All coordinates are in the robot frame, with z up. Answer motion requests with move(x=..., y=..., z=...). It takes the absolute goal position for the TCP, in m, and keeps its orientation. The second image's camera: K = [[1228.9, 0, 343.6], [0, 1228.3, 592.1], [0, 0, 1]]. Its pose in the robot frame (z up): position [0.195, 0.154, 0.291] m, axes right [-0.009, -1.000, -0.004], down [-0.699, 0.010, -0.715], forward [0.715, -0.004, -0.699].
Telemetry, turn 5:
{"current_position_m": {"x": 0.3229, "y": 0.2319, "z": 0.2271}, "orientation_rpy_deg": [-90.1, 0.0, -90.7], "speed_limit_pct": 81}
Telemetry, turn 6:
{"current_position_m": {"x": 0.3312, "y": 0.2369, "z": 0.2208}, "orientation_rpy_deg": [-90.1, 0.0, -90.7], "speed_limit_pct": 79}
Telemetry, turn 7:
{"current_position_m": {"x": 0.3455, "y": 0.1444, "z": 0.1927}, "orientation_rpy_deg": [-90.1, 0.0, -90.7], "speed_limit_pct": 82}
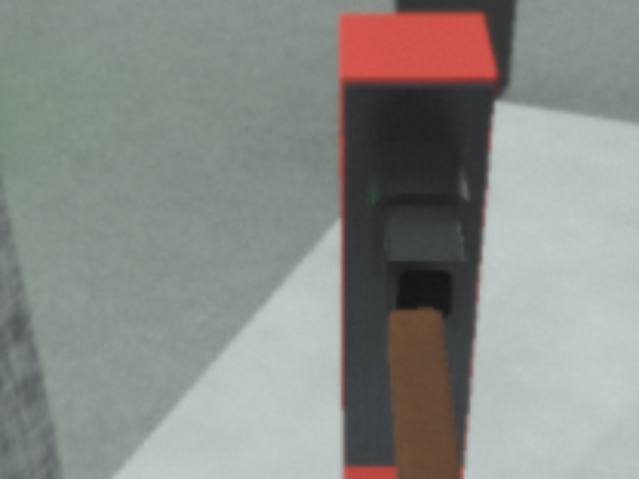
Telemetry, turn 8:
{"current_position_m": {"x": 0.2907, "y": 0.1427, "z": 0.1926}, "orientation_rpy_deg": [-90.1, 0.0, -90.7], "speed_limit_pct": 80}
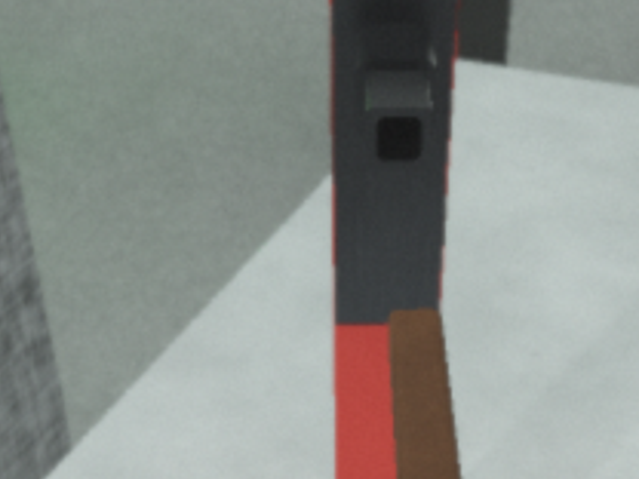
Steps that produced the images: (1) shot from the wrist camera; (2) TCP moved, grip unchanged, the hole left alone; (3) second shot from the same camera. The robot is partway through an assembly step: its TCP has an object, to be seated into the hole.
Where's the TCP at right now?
{"x": 0.2907, "y": 0.1427, "z": 0.1926}
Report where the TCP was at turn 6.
{"x": 0.3312, "y": 0.2369, "z": 0.2208}
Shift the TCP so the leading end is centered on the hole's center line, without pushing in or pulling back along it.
move(x=0.2907, y=0.1429, z=0.1926)
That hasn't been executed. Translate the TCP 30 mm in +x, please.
move(x=0.3207, y=0.1427, z=0.1926)
